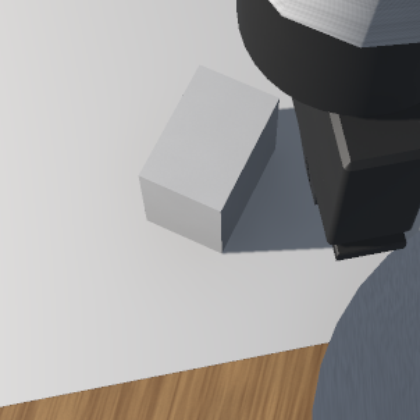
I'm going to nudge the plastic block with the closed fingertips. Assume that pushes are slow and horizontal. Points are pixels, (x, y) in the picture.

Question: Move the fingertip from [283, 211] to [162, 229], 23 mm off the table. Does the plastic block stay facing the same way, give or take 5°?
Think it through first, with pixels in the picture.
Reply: In the picture, it goes mostly left.
The center of mass is at [210, 161].
The push's line passes below the center of mass.
Pushing left, below the center of mass, turns it clockwise.
Answer: No
